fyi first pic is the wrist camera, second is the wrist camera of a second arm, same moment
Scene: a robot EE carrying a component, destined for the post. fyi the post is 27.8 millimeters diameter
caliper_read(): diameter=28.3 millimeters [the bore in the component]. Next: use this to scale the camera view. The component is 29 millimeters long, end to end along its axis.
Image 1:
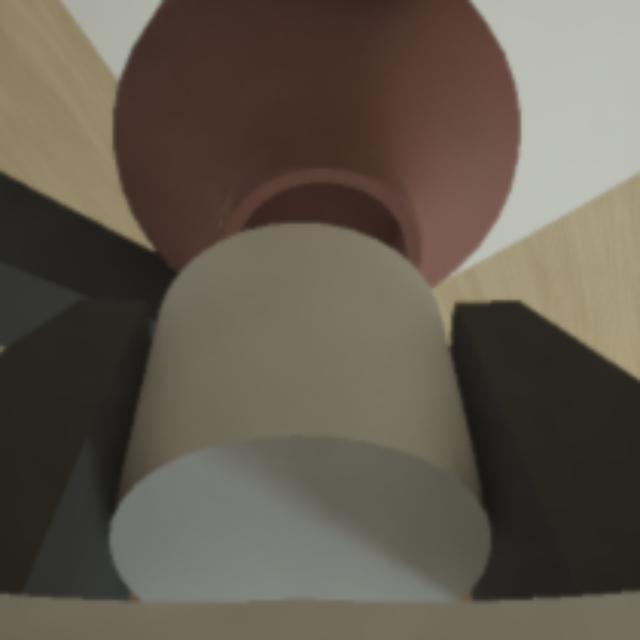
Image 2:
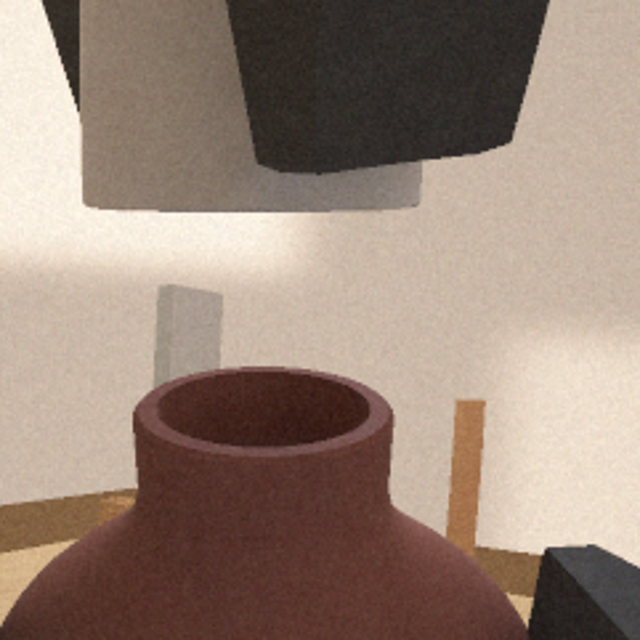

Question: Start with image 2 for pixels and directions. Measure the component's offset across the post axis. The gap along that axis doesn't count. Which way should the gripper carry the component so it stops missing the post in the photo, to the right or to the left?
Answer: It should carry it to the right.
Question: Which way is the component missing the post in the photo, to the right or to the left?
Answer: It's missing it to the left.
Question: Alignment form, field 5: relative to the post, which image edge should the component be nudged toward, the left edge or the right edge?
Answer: Right edge
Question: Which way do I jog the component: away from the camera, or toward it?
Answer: away
